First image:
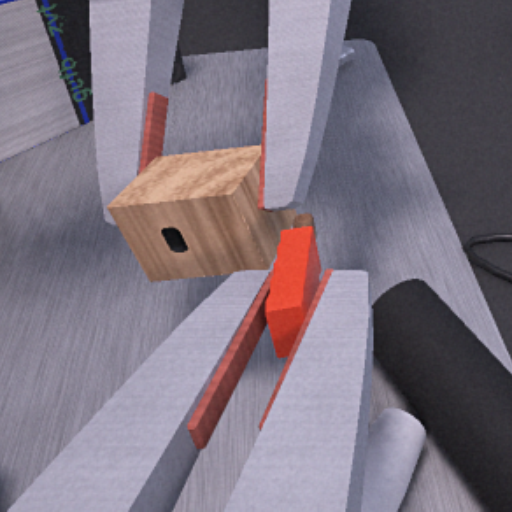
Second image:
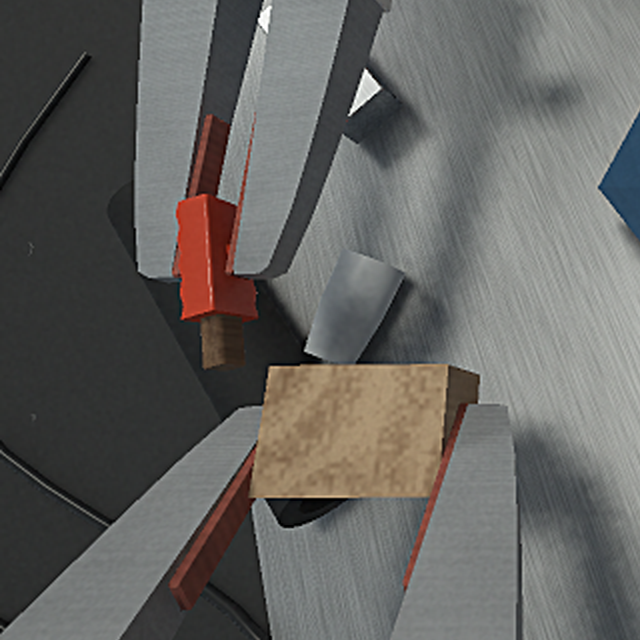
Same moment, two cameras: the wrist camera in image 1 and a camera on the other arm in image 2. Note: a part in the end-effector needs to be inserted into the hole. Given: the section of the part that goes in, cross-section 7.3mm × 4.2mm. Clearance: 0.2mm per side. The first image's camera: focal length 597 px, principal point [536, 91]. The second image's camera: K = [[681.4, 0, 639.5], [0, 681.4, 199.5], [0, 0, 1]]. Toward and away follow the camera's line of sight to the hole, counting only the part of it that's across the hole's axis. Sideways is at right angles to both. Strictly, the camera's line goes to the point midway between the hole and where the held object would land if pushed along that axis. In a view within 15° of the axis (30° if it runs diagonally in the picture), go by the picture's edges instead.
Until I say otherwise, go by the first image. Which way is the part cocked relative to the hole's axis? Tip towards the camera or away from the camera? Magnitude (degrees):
away, 10°
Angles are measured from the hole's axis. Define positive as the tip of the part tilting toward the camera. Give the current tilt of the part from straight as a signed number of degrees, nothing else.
-10
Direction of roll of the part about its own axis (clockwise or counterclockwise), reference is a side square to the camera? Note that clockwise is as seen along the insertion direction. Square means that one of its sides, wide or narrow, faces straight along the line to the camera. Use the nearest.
counterclockwise
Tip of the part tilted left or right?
Left
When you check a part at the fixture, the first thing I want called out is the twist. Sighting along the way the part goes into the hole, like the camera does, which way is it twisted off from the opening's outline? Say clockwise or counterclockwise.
clockwise
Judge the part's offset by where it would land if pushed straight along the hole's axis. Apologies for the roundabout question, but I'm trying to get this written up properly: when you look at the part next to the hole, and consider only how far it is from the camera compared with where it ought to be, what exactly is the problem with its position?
It's too close to the camera
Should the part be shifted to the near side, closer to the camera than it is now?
No
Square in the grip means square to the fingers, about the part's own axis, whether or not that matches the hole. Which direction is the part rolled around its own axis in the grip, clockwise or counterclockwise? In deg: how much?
0°
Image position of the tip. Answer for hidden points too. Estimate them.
[305, 225]
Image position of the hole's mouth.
[174, 240]
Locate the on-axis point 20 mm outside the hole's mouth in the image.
[122, 306]
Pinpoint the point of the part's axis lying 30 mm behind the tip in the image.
[290, 324]
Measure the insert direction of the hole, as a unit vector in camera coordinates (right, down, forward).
[0.00, -0.46, 0.89]
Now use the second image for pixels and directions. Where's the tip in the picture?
[225, 367]
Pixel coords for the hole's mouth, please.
[401, 370]
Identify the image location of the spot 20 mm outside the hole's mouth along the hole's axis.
[412, 263]
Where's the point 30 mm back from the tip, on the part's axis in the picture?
[214, 215]
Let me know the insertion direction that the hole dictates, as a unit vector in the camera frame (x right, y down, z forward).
[0.01, 0.95, -0.32]
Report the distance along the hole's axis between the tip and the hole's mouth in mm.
0.7 mm
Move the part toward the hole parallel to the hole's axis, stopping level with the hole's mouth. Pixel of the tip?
[224, 371]
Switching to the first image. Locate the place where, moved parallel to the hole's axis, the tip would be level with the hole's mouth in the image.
[306, 223]
